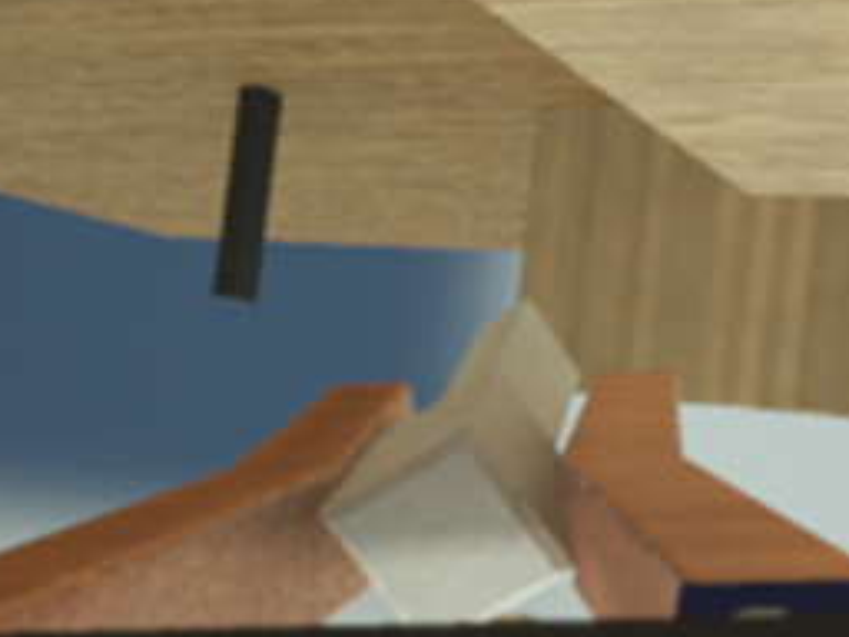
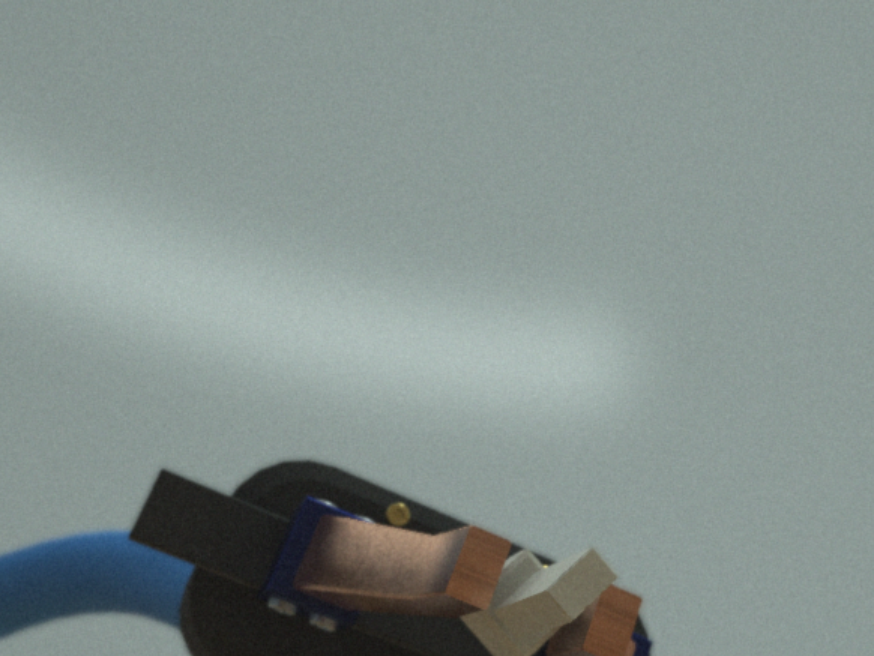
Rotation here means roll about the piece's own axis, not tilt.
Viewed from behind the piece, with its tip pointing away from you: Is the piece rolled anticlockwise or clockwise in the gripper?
anticlockwise

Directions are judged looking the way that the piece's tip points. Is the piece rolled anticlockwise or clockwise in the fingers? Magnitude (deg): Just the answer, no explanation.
anticlockwise, 27°

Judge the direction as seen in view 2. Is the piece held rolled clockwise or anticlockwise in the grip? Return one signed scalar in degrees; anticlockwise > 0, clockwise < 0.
-27

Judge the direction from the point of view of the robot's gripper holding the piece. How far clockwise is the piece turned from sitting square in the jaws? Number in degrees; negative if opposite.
-27
